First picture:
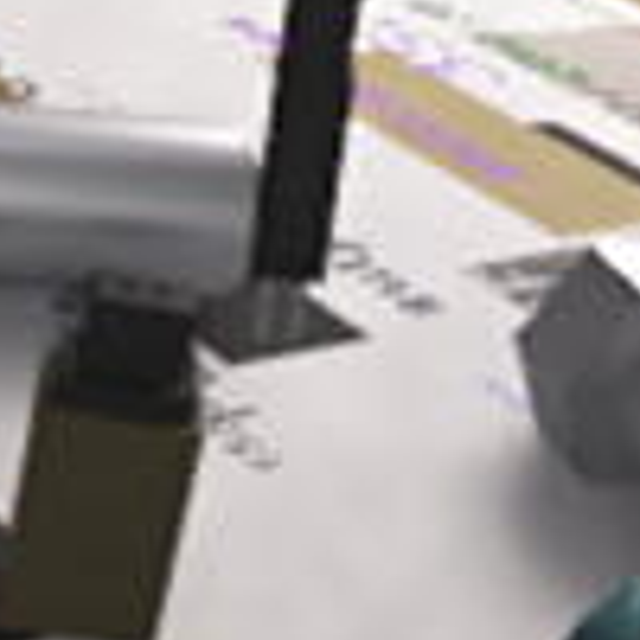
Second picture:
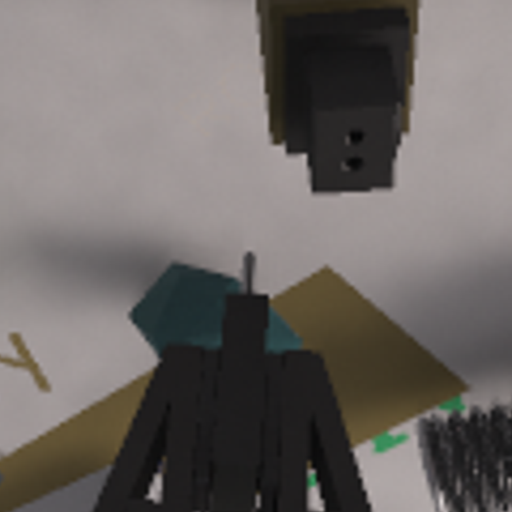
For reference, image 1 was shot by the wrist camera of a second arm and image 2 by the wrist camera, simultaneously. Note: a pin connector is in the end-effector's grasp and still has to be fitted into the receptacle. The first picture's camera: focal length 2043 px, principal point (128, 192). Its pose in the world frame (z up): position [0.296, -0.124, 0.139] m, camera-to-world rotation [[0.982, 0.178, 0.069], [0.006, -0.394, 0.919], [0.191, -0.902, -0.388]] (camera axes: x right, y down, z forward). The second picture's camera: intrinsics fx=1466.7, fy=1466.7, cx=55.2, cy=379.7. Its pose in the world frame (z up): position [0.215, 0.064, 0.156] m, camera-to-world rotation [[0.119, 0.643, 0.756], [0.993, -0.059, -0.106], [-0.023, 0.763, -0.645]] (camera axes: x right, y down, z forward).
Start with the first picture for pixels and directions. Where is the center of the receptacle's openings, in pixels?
(145, 289)
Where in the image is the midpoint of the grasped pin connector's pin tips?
(276, 337)
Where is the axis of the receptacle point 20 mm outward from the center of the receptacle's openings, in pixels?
(181, 124)
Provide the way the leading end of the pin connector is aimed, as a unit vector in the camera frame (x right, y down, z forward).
[-0.09, 0.87, 0.48]
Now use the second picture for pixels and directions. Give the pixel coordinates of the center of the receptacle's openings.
(354, 151)
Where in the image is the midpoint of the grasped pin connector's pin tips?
(248, 270)
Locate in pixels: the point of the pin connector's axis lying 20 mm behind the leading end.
(240, 400)
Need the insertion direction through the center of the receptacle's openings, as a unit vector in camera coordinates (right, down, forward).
[0.02, -0.76, 0.65]
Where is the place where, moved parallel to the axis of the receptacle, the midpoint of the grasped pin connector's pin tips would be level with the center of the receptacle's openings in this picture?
(247, 254)
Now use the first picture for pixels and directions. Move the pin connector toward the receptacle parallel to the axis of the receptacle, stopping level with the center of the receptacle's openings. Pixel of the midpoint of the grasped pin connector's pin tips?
(271, 357)
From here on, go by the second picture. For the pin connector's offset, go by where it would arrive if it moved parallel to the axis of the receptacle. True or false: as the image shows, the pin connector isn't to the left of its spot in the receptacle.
False
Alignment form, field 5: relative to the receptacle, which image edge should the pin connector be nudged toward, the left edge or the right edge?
Right edge
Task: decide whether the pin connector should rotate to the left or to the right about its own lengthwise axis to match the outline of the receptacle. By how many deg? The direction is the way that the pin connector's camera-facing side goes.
Unclear from this view: somewhere between 19° left and 9° right. I'd look again from closer, or from another side.
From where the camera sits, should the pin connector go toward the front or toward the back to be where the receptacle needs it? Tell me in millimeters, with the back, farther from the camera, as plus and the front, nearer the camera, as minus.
-12.6 mm
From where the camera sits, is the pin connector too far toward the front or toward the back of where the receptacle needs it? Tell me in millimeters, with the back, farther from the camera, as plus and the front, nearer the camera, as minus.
+12.6 mm
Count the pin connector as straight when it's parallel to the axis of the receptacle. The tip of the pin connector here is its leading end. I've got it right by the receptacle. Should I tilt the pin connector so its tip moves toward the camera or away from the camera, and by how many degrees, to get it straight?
Tip toward the camera, 6°
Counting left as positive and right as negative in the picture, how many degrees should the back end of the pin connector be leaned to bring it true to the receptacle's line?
-5°
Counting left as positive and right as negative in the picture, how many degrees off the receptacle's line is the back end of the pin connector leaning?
5°
